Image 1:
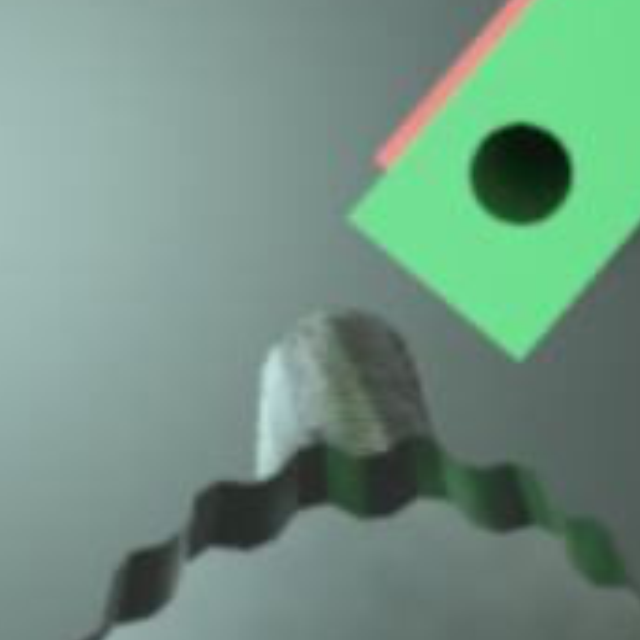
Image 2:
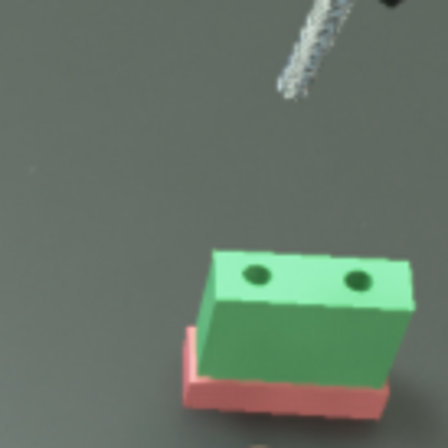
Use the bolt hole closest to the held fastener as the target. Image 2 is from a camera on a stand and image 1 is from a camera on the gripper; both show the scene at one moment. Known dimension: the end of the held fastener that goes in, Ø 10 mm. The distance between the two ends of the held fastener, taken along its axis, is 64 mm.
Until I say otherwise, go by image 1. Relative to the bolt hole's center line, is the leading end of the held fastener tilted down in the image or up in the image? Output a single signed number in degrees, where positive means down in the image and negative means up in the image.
0
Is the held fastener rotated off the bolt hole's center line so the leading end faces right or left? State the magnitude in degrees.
left, 10 degrees
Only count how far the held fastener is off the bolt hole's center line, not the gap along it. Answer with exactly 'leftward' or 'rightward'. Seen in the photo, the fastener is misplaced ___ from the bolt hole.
leftward
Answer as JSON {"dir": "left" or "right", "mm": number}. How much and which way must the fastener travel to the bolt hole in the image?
{"dir": "right", "mm": 5.6}
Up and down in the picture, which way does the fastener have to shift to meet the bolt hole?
Up
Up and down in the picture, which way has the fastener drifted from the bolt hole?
Down
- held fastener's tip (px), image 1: [340, 383]
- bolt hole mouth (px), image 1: [521, 174]
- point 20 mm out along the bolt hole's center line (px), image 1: [504, 208]
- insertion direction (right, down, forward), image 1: [0.00, -0.07, 1.00]
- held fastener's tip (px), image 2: [292, 87]
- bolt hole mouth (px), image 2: [257, 275]
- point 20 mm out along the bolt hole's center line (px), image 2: [269, 233]
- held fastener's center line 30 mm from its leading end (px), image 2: [326, 18]
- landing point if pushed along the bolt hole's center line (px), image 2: [244, 266]
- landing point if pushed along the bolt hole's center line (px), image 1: [464, 185]
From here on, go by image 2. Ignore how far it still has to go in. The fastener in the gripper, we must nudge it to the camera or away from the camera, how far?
To the camera, 2.4 mm.
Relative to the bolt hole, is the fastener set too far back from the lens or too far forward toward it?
Too far back from the lens, 2.4 mm.
